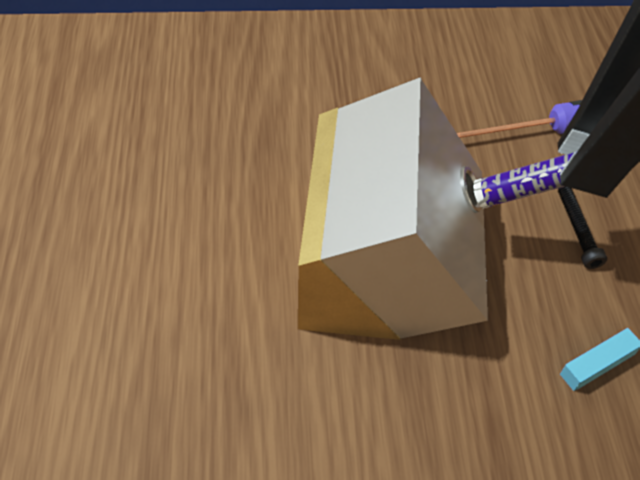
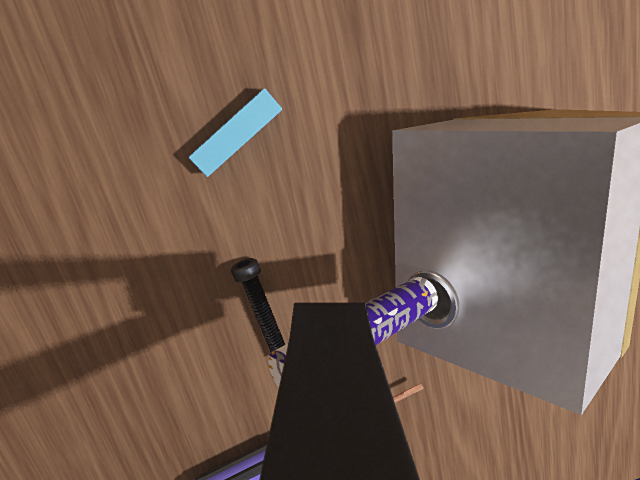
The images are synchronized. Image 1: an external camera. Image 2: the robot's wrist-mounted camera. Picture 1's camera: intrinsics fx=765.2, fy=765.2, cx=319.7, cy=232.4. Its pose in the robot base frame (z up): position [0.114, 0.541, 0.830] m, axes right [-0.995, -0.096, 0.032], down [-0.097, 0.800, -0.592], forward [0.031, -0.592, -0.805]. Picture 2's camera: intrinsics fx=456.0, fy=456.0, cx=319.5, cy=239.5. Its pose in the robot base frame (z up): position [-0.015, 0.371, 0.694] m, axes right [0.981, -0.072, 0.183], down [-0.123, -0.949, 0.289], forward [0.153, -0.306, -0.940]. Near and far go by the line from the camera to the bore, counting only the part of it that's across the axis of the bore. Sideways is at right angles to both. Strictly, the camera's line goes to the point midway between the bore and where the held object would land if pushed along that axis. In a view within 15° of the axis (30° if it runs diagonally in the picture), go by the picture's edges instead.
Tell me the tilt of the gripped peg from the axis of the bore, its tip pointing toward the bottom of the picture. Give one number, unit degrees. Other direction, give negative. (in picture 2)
0.7
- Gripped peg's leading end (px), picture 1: [479, 194]
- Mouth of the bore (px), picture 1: [473, 188]
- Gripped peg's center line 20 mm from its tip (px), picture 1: [518, 183]
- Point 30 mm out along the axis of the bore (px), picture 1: [531, 171]
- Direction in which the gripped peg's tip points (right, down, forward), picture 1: [-0.85, 0.24, 0.48]
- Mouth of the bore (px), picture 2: [429, 300]
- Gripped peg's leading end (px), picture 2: [421, 294]
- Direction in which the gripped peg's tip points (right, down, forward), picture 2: [0.72, -0.25, 0.65]
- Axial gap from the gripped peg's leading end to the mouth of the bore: 2.4 mm
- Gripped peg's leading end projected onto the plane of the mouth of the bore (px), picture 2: [425, 292]
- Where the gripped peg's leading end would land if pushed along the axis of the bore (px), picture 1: [475, 195]
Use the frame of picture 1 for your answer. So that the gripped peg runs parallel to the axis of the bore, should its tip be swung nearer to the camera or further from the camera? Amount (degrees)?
0.2° nearer
